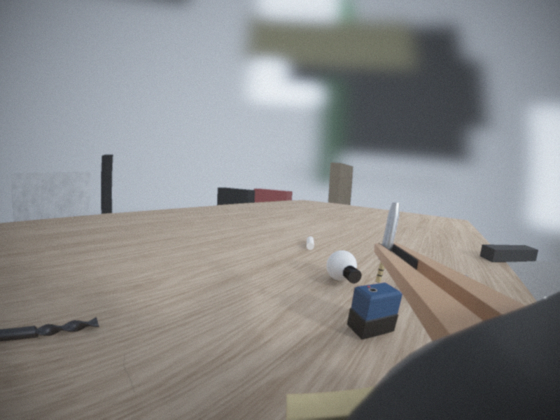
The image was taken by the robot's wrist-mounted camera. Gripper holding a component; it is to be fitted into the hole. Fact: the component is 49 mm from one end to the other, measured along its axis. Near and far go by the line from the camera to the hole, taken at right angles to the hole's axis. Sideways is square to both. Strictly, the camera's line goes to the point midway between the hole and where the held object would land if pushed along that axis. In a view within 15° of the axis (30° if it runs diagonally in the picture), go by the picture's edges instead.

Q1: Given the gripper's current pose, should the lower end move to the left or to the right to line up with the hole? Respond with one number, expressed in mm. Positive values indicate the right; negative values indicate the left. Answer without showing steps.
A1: -2.1
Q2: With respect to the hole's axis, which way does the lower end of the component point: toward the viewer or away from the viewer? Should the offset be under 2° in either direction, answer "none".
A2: Toward
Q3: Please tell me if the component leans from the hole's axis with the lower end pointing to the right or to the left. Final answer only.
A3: Left
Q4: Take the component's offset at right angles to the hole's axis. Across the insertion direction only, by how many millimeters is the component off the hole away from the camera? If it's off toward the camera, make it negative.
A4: -4.7 mm
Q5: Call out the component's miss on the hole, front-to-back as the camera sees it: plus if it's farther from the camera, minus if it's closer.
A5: -4.7 mm
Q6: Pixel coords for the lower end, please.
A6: (377, 282)
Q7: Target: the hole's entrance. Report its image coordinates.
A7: (372, 290)
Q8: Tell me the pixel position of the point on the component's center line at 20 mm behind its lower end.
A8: (385, 250)
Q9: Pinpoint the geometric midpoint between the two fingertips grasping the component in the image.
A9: (384, 246)
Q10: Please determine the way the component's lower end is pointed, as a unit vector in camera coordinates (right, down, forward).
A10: [-0.19, 0.98, 0.06]
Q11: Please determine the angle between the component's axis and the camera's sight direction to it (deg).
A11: 75.5
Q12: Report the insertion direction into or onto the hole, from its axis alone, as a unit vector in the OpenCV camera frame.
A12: [-0.06, 0.99, 0.12]
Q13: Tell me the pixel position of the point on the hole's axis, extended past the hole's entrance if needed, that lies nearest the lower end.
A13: (374, 279)
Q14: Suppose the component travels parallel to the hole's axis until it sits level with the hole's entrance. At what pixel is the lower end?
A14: (375, 293)
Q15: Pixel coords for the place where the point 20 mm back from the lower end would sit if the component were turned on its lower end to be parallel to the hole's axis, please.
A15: (382, 251)
